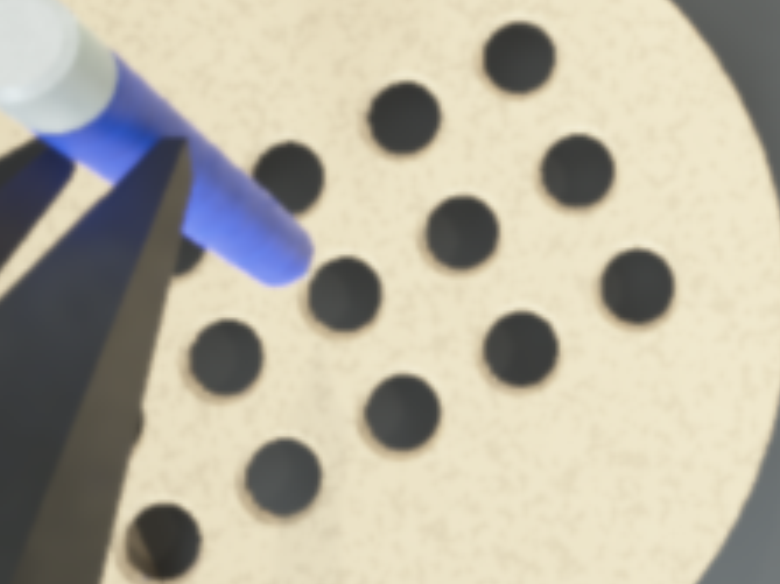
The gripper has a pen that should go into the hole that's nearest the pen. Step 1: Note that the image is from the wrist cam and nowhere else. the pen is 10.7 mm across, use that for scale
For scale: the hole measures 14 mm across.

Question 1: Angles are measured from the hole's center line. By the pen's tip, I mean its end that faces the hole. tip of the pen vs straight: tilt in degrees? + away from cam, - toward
+7°

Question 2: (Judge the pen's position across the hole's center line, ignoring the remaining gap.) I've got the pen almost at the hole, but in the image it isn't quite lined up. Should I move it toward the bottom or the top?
bottom

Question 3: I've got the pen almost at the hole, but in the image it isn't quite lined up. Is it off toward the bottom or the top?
top

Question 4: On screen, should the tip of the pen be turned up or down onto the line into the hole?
up

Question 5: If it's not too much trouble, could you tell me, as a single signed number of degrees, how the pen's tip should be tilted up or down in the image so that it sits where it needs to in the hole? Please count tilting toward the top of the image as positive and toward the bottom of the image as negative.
+11°

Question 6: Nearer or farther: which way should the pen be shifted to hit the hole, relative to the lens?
Nearer

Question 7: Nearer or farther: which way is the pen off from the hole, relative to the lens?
Farther
